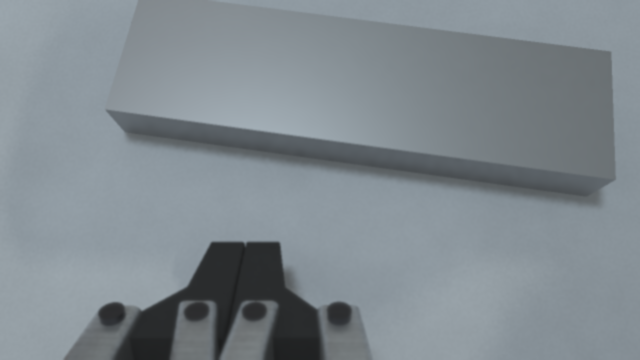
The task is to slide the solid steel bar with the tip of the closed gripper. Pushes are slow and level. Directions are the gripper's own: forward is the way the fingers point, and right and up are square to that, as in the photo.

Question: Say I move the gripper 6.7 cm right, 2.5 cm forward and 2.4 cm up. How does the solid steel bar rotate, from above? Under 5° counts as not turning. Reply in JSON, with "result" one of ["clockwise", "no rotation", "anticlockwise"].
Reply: {"result": "anticlockwise"}

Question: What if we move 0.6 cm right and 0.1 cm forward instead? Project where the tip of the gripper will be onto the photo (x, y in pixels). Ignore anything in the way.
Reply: [274, 270]

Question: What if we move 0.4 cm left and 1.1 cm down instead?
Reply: [235, 310]
